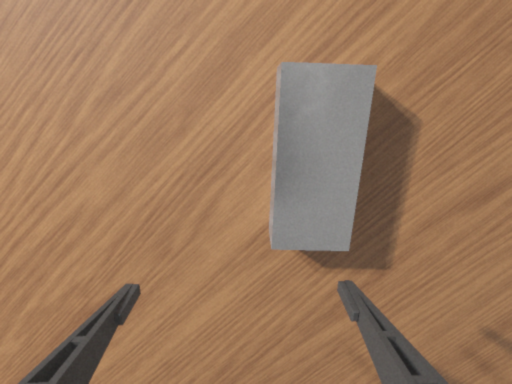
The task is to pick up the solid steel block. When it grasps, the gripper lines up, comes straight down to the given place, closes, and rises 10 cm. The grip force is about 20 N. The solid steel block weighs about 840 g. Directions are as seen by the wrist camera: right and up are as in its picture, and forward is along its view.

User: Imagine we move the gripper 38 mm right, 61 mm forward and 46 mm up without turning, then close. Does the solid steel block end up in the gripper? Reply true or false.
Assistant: true

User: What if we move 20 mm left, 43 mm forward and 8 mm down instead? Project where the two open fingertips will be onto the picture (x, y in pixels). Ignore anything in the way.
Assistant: (137, 275) and (274, 273)

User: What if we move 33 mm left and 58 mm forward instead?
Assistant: (123, 252) and (248, 251)

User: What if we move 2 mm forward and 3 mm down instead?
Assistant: (142, 295) and (335, 292)

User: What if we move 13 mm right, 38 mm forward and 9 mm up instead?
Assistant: (199, 242) and (341, 240)

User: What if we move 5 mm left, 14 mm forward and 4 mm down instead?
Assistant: (143, 286) and (316, 284)

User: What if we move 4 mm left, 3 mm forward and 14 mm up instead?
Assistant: (133, 247) and (323, 244)

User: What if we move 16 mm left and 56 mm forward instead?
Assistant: (154, 253) and (280, 251)
